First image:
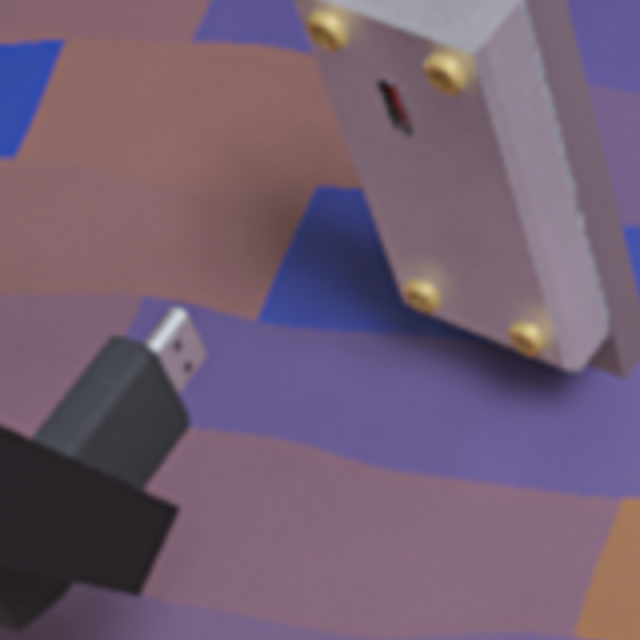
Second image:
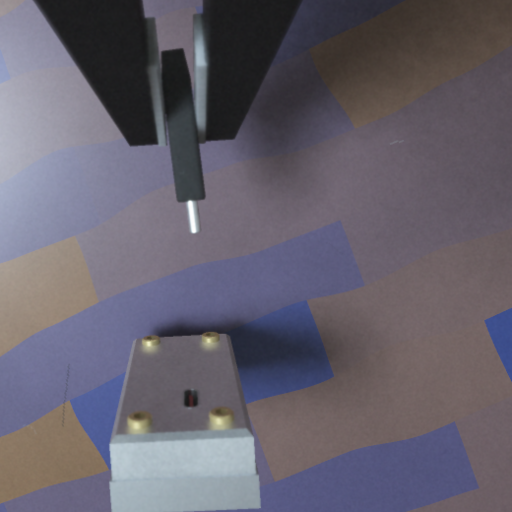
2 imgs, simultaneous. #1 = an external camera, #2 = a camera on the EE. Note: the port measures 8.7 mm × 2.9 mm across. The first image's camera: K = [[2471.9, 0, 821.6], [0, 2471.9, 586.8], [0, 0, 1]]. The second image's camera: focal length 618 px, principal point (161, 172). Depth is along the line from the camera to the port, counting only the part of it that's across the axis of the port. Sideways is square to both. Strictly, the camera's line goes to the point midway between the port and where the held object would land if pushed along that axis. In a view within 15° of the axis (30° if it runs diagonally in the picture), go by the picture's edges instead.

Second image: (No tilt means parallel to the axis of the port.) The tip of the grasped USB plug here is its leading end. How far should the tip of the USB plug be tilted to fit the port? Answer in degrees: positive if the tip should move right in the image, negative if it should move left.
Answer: -4°
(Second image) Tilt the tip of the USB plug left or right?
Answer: Left
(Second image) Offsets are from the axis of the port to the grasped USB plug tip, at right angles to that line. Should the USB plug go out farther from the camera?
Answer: No
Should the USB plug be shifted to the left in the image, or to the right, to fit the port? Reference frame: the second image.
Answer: It should be shifted to the left.
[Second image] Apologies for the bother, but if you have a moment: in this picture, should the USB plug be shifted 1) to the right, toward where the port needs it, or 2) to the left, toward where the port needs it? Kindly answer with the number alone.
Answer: 2
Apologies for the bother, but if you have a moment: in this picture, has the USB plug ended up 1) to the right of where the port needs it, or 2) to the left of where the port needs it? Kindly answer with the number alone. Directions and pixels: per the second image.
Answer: 1
